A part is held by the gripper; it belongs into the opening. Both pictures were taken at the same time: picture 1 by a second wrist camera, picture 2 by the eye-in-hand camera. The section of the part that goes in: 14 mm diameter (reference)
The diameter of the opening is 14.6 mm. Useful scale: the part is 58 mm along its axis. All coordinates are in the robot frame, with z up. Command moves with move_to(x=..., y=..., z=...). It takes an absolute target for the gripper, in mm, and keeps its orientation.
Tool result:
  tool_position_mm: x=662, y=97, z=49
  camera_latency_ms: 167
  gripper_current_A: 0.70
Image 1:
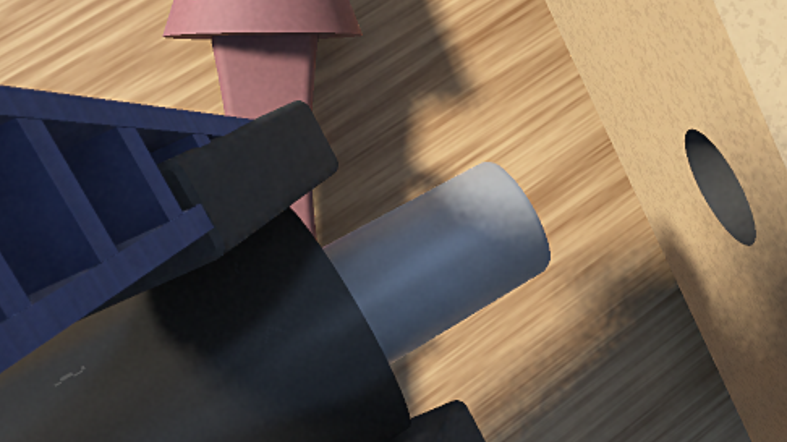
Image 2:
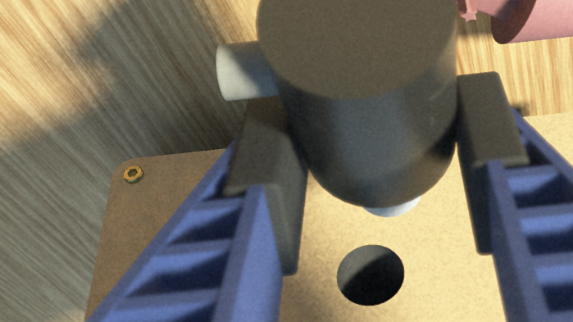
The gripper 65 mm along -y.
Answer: move_to(x=662, y=32, z=49)
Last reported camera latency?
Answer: 167 ms
